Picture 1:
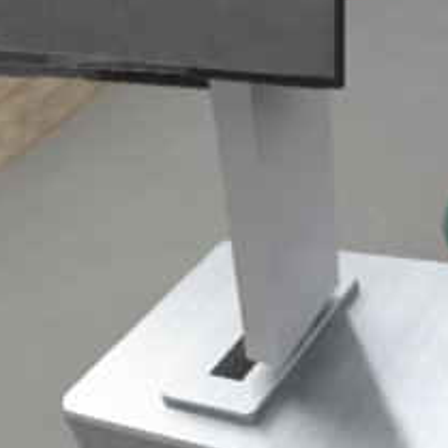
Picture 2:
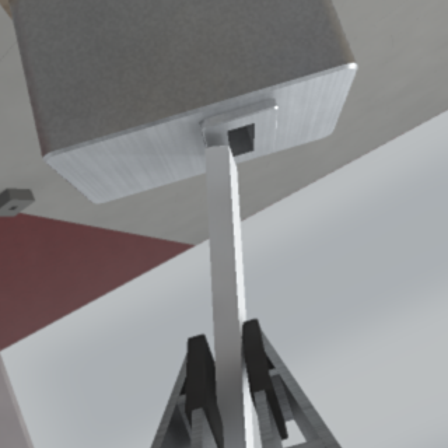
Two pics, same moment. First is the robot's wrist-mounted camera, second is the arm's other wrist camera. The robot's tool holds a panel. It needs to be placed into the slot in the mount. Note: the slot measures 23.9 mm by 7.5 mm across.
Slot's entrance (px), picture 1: (263, 332)
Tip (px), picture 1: (295, 319)
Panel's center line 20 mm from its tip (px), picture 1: (287, 230)
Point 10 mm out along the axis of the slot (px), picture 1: (247, 287)
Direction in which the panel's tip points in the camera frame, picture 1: [0.00, 0.84, 0.54]
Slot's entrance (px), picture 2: (241, 141)
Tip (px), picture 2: (221, 158)
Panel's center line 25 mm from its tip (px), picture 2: (226, 244)
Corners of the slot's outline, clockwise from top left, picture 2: (227, 130), (254, 122), (254, 150), (230, 157)
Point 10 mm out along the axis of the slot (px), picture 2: (252, 173)
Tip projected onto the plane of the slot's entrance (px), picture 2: (219, 150)
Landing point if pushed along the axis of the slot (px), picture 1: (299, 330)
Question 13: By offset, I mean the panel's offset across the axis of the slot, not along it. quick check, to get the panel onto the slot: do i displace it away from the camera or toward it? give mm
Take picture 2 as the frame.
toward the camera, 1.5 mm
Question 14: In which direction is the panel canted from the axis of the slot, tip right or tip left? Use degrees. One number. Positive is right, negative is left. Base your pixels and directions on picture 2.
13
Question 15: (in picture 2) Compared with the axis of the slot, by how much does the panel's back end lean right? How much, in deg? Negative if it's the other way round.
-13
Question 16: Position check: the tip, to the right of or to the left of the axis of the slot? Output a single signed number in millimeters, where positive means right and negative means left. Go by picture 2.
-6.8
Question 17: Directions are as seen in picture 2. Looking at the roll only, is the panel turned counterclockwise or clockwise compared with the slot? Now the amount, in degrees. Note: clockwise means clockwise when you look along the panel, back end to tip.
4° counterclockwise
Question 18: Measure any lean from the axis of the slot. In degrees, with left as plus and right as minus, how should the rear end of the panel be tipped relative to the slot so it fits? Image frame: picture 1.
+10°
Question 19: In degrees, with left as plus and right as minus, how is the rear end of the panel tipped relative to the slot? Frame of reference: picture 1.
-10°
